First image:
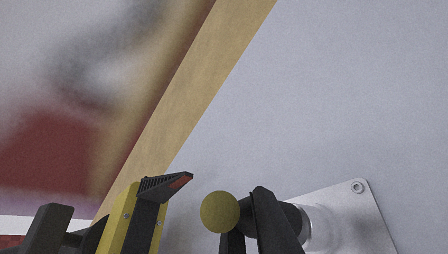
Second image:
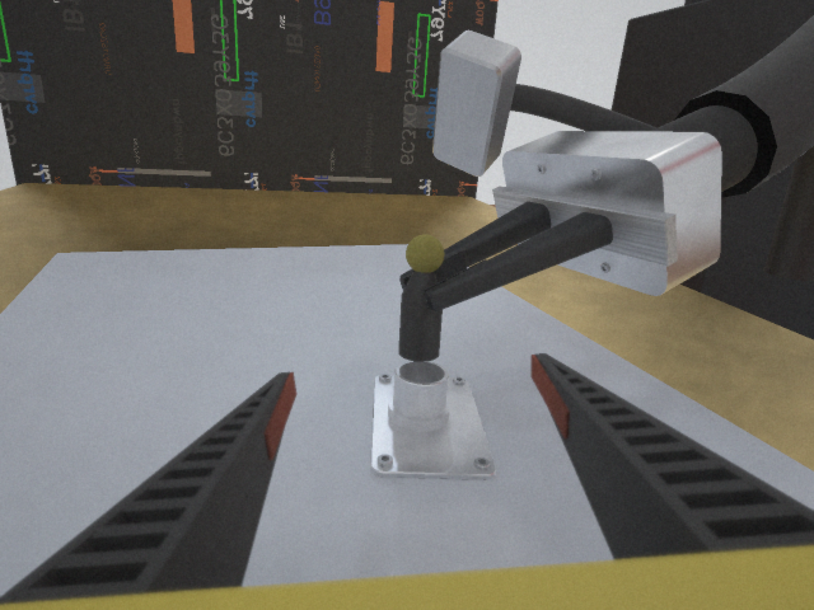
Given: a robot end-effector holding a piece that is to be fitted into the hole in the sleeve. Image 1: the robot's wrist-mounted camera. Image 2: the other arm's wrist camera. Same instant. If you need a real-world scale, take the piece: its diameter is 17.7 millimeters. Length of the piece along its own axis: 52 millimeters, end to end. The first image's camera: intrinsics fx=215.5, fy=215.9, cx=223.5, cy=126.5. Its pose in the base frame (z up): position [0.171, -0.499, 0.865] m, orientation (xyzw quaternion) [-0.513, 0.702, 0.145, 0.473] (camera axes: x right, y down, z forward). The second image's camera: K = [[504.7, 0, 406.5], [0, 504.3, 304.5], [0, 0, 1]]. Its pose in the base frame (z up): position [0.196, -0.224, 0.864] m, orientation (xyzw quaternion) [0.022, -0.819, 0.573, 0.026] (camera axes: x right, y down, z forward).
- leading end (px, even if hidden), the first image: (287, 220)
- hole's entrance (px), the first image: (292, 226)
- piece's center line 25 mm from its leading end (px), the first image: (253, 216)
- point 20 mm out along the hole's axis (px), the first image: (265, 224)
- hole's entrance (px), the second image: (422, 371)
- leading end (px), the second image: (418, 354)
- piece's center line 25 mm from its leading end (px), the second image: (422, 298)
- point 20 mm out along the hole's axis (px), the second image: (425, 329)
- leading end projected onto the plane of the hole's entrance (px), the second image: (417, 368)
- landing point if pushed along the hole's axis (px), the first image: (296, 221)
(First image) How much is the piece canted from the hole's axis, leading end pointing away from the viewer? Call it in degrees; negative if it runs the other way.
4
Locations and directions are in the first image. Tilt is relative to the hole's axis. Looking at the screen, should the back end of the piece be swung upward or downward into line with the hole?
downward
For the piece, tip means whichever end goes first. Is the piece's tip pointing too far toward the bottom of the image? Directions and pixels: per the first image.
Yes
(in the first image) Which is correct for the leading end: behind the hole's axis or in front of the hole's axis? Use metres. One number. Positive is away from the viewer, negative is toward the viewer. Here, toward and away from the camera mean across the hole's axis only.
-0.0025
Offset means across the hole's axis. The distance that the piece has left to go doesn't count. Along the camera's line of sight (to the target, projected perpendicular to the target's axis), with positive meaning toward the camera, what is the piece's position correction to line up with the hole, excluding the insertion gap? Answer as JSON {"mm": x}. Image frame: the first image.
{"mm": -2.5}
